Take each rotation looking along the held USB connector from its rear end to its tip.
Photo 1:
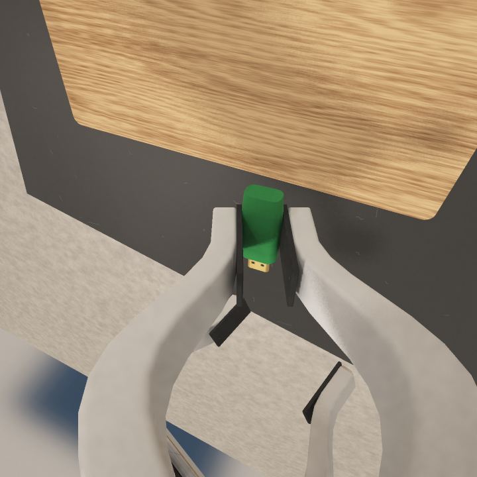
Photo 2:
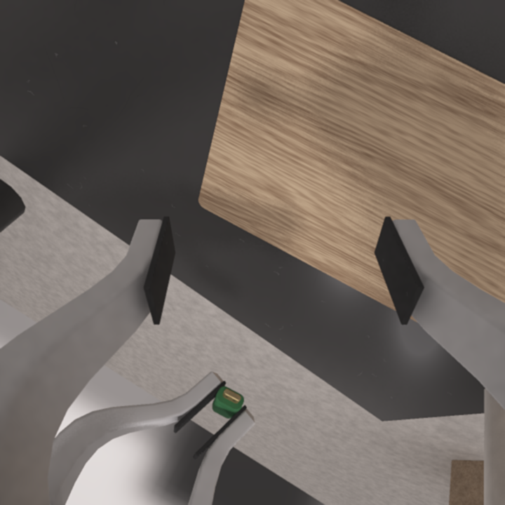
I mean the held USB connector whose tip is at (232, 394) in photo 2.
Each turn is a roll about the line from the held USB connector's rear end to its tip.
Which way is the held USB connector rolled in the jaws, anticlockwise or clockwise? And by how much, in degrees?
22° clockwise
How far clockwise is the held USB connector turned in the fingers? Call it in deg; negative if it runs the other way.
22
